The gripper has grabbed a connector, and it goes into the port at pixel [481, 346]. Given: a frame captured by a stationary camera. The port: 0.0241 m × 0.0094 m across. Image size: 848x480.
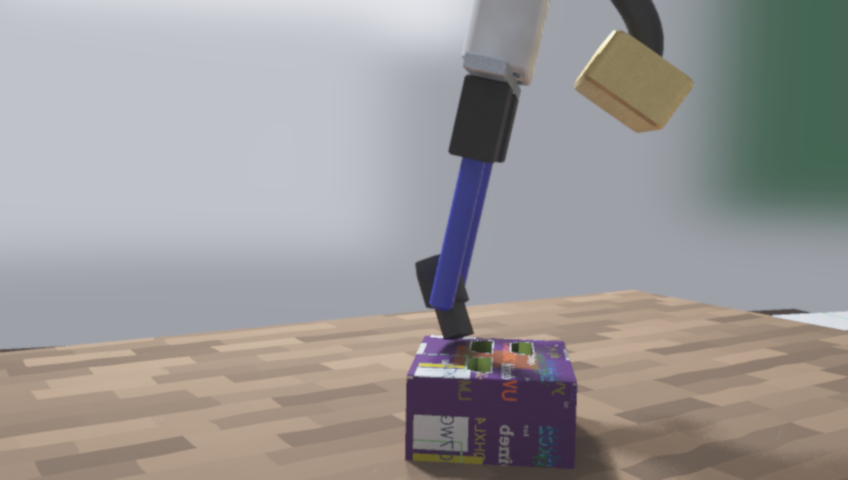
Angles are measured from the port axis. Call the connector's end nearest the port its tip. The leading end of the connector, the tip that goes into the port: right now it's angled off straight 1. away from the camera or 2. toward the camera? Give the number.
2

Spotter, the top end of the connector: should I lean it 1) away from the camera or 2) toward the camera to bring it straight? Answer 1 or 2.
2

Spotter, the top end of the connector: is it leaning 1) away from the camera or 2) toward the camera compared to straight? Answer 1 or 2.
1

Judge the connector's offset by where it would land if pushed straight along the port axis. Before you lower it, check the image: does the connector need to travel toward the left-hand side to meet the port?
No

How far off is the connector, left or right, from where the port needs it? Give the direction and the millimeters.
10.2 mm left

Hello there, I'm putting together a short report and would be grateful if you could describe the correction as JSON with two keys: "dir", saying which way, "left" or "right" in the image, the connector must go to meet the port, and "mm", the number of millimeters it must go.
{"dir": "right", "mm": 10.2}

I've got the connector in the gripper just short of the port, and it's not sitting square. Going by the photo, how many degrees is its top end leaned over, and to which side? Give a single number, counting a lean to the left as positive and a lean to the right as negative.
19°

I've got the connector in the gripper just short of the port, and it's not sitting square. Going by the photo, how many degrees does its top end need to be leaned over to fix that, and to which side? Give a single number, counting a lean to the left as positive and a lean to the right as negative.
-19°
